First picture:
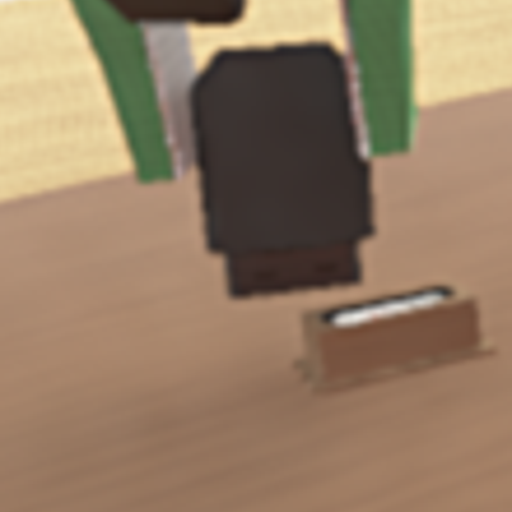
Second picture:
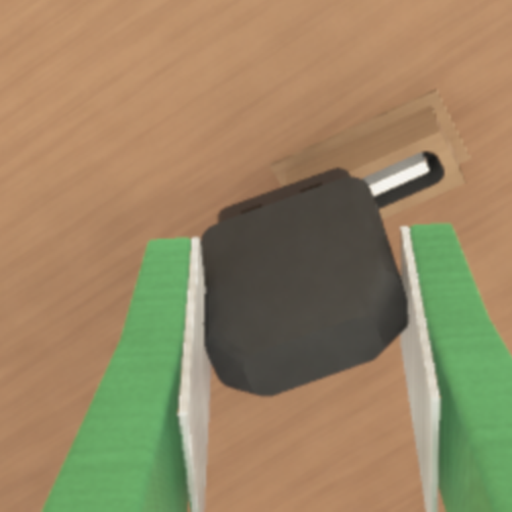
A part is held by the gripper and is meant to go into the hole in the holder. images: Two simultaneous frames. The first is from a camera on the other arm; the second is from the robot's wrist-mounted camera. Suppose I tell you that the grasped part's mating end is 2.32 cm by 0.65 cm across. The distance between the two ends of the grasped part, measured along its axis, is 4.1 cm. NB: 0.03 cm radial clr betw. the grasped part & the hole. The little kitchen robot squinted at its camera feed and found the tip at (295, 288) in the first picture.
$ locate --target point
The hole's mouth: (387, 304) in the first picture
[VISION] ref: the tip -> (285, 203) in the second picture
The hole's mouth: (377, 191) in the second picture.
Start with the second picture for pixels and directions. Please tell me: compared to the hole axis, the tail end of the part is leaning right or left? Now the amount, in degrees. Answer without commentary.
Right, 3 degrees
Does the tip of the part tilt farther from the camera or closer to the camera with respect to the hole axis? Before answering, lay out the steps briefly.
If it were straight, the part would be seen about 33° from end-on
It's seen about 30° from end-on
Its tail end leans 33 - 30 = 3° closer to the camera, so its tip points farther from the camera
Answer: Farther
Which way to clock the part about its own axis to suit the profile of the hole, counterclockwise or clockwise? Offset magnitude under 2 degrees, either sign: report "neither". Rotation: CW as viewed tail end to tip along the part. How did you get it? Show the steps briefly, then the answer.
Across its tip, its midline runs from (219, 226) to (352, 179)
Matched to the hole, that would run from (223, 233) to (348, 172)
So it's rolled about 7° clockwise
Answer: Counterclockwise
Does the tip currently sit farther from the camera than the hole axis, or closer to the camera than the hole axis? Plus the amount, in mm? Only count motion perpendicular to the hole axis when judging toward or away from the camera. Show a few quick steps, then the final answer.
The second picture: tip at (285, 203), hole at (377, 191)
The first picture: tip at (295, 288), hole at (387, 304)
Let g be the gap along the axis, d the offset away from the second picture's camera, and s the offset to the right in the second picture
s ≈ -15.4 mm
In the second picture it looks -1.2 mm out along the axis: 0.55 g + 0.83 d + 0.06 s = -1.2
In the first picture it looks 4.7 mm out along the axis: 0.94 g - 0.35 d - 0.01 s = 4.7
Solving: g = 3.8 mm, d = -2.8 mm
Answer: Closer, 2.8 mm
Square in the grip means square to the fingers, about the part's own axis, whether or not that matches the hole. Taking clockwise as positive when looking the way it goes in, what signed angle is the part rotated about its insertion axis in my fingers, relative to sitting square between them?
-16°
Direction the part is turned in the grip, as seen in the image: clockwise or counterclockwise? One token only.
counterclockwise
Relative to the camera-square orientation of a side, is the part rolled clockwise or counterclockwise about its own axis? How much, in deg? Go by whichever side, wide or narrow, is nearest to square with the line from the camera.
Counterclockwise, 10 degrees
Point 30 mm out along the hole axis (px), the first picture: (366, 133)
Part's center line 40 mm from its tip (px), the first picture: (274, 53)
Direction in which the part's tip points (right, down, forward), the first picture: [0.06, 0.96, 0.28]
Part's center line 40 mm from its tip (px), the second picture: (312, 350)
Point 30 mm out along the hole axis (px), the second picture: (401, 303)
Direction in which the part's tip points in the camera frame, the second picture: [-0.11, -0.35, 0.93]
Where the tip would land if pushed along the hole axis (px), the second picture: (284, 190)
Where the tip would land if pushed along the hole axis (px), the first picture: (298, 308)
